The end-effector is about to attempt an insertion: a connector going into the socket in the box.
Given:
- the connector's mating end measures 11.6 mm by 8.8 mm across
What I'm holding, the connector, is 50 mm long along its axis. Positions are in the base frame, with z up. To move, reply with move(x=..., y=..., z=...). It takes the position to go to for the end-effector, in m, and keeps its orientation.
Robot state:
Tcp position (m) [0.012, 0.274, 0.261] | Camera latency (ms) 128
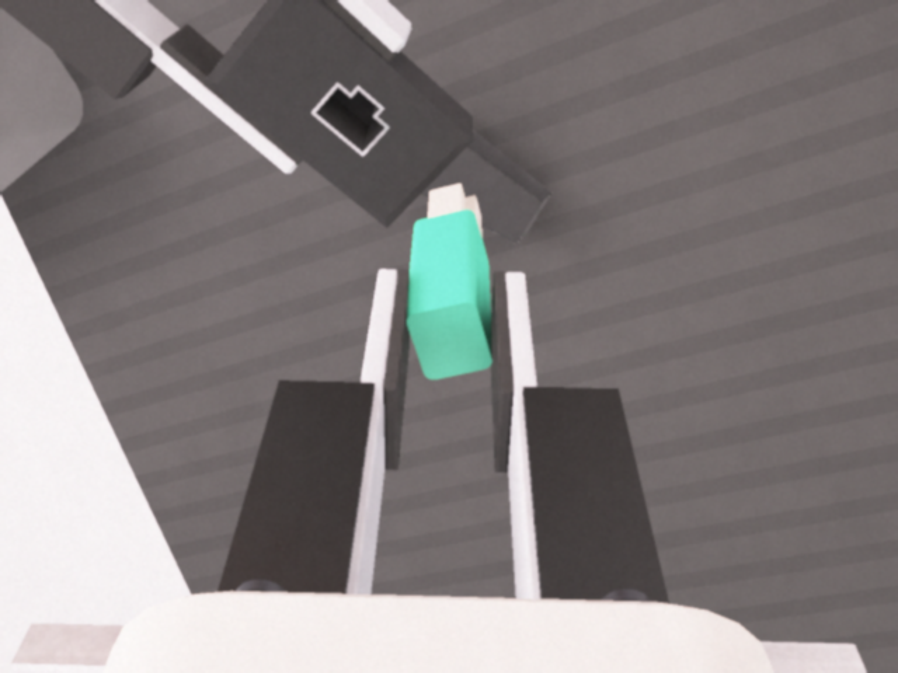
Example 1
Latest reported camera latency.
128 ms
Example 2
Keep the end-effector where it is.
move(x=0.012, y=0.274, z=0.261)
